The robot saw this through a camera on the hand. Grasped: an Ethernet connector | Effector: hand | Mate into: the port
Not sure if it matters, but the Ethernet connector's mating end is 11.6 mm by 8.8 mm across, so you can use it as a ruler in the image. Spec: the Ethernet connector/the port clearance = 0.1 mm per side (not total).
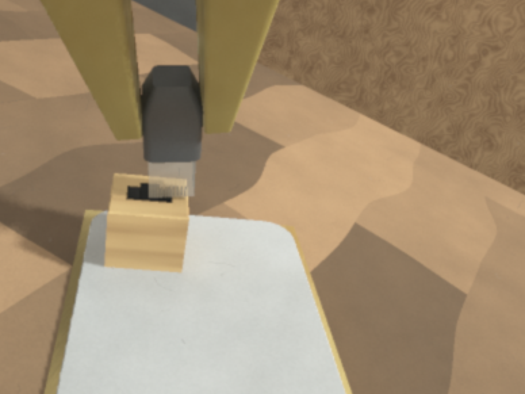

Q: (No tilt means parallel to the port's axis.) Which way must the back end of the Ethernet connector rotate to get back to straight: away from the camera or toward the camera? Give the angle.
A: Away from the camera, 13°
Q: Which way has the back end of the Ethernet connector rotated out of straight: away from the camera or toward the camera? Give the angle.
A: Toward the camera, 13°
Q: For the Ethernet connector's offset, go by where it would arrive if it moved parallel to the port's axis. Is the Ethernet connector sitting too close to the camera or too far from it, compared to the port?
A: Too far
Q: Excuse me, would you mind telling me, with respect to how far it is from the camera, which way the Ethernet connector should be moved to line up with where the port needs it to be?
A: Nearer the camera
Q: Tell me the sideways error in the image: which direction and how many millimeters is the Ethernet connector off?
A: Right, 5.5 mm
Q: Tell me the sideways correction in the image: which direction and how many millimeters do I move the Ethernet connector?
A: Left, 5.5 mm
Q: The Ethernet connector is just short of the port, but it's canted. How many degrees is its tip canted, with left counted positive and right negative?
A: -5°
